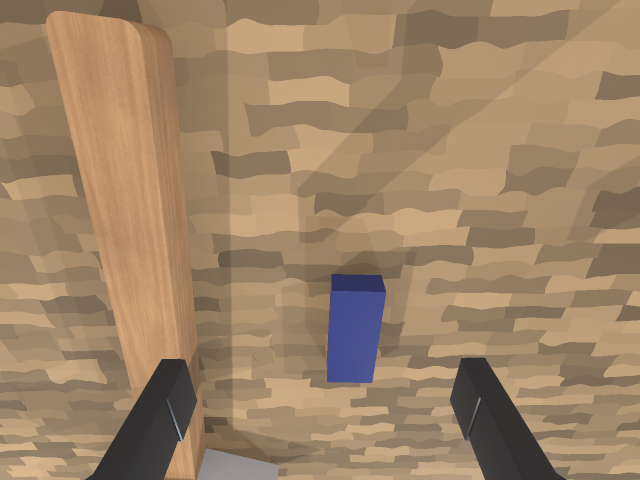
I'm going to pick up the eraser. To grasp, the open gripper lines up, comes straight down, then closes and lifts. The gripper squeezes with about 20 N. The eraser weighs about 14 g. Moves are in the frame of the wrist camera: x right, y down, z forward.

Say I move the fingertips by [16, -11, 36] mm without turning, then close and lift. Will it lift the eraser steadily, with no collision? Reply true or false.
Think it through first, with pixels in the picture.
Open fingertips: [253, 325] and [457, 324]
Their height above the table: 8 mm
Way in: clear.
The fingers overlap it by 5 mm from their tips.
Width at the pads: 23 mm
Once gripped, the pads press on it head-on.
Weight: about 14 g
Center of mass: [352, 331], 6 mm horizontally from the middle of where it's gripped
The pads can hold that.
Answer: true

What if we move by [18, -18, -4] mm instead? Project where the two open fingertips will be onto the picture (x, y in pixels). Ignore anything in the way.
[239, 334] and [509, 333]

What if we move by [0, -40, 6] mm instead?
[198, 271] and [448, 270]
